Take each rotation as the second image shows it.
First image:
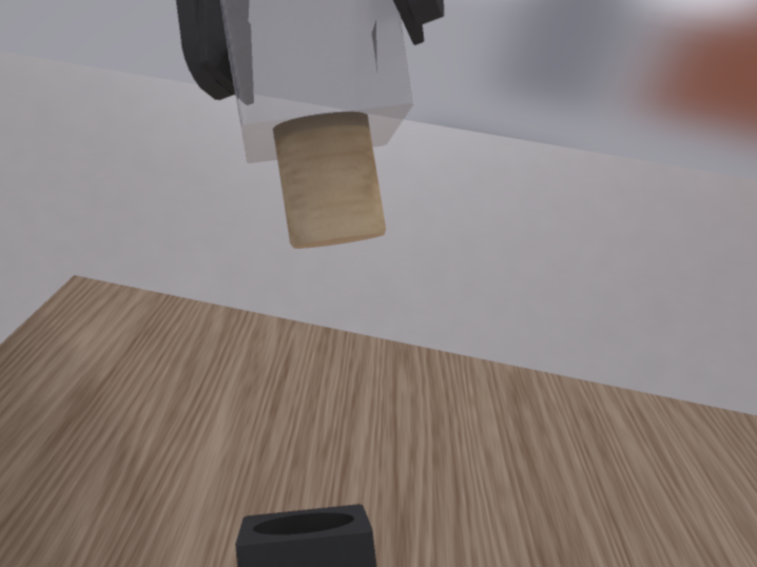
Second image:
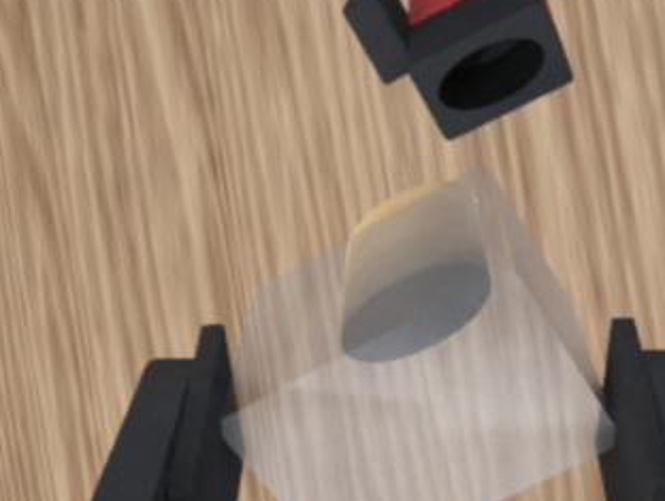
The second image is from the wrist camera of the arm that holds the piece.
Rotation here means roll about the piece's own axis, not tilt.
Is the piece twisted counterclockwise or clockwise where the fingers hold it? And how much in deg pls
Counterclockwise, 30 deg
